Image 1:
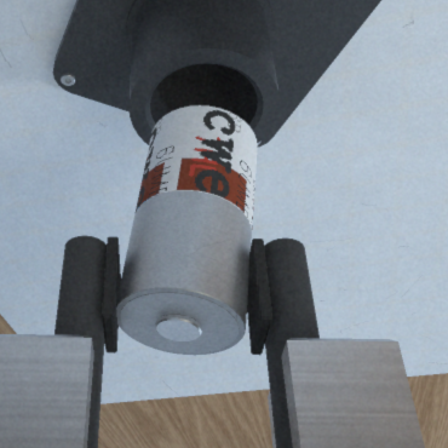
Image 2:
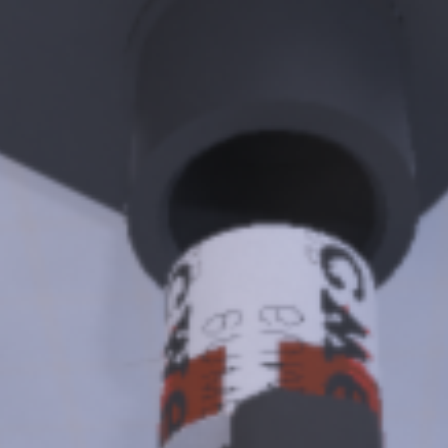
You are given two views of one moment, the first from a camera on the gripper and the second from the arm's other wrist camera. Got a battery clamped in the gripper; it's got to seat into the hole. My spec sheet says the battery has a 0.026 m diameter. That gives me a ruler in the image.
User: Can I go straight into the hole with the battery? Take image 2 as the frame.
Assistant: No. Swing the battery's tail end 8° toward the viewer, pivoting on its tip. Then slide it straight in.
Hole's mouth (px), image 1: (203, 110)
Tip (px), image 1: (203, 144)
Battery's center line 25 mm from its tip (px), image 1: (192, 225)
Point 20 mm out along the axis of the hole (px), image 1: (206, 167)
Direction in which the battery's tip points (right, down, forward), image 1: [0.15, -0.77, 0.62]
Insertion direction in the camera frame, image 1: [0.02, -0.77, 0.63]
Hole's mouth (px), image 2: (272, 223)
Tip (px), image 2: (269, 293)
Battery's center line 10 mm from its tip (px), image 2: (270, 357)
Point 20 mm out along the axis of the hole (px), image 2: (275, 329)
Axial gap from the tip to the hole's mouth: 13.0 mm
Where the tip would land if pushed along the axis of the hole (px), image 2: (267, 225)
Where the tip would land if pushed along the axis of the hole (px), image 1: (201, 108)
